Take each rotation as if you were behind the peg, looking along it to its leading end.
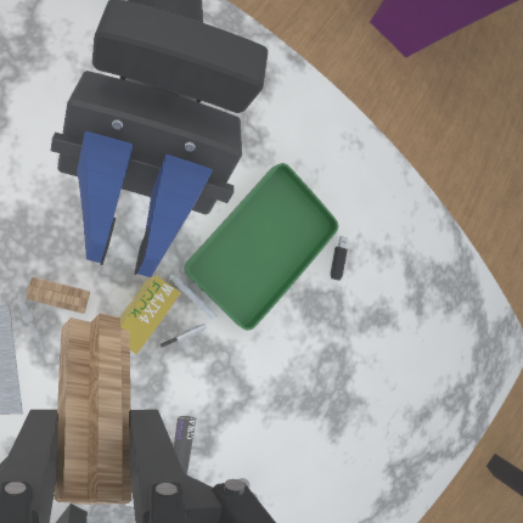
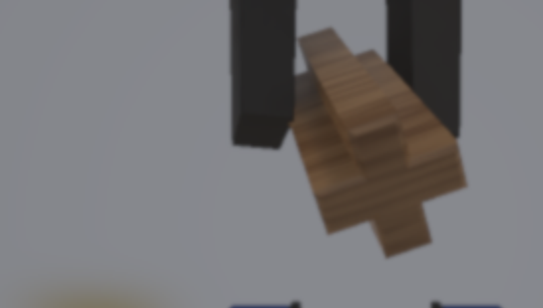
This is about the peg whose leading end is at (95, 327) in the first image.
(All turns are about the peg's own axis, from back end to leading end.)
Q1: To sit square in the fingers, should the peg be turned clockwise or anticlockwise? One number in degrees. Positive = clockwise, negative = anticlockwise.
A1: -26

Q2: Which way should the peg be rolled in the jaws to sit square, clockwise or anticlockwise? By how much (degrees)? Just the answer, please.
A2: anticlockwise, 26 degrees
